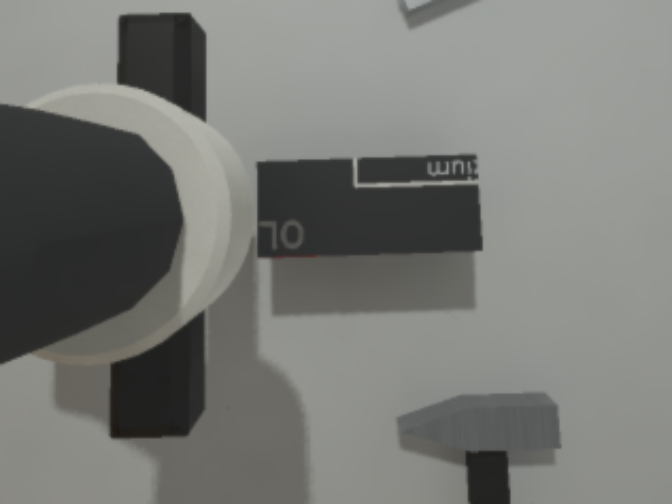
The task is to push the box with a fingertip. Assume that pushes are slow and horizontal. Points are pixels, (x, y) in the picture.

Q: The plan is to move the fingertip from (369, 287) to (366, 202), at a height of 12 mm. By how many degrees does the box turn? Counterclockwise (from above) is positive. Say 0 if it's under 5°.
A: 0
